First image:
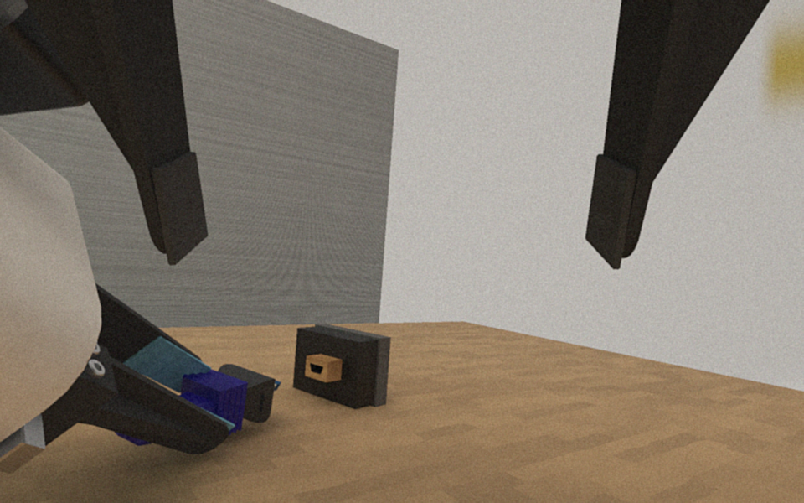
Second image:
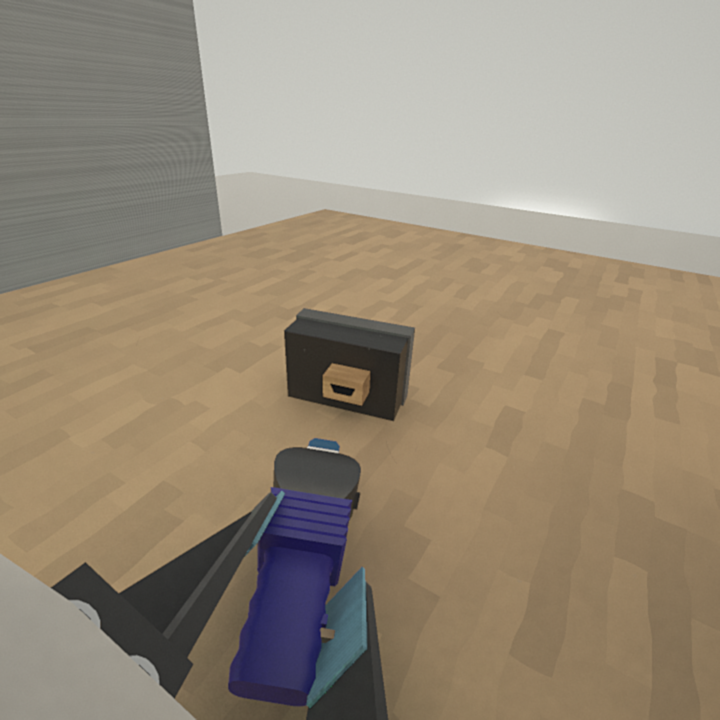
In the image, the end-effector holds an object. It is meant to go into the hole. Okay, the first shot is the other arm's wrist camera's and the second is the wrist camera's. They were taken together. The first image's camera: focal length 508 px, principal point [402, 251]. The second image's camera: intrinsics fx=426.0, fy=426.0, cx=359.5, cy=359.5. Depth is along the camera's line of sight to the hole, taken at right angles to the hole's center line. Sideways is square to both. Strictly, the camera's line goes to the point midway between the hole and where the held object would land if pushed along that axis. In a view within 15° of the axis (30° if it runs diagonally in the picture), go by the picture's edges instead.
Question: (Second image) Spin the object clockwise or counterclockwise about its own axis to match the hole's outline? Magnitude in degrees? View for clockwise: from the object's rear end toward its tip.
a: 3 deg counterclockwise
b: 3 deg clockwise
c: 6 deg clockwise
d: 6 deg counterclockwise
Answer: d
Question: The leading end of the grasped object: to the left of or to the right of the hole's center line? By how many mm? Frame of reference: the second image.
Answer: right, 5.2 mm
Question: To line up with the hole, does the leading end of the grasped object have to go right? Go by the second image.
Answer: no
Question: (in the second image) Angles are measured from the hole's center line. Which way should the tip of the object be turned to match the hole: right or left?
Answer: Right
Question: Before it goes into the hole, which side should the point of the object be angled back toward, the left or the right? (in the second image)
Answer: It should be angled back toward the right.
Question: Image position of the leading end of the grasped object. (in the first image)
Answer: [274, 382]
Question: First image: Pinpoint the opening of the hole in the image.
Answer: [316, 368]
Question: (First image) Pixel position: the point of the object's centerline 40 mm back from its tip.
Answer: [210, 403]
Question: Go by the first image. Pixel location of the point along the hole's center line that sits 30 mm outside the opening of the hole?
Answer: [270, 376]
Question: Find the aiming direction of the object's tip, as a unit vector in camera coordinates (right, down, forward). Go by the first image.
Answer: [0.45, 0.02, 0.89]
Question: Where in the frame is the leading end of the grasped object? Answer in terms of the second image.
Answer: [325, 442]
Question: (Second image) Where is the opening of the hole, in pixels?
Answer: [342, 390]
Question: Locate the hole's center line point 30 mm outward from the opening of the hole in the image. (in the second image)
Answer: [314, 433]
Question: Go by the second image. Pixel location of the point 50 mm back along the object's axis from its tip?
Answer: [296, 572]
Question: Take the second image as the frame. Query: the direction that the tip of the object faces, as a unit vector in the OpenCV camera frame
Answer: [0.09, -0.53, 0.85]
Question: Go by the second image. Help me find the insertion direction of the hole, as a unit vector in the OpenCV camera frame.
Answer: [0.31, -0.47, 0.82]
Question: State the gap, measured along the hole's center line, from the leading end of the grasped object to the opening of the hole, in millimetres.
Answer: 30.6 mm
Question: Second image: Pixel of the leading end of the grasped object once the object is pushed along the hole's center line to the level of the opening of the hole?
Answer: [352, 397]
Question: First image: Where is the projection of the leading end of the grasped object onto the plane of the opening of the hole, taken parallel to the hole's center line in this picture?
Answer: [321, 375]
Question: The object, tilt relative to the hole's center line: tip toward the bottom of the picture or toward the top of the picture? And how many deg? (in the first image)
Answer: up, 5 deg
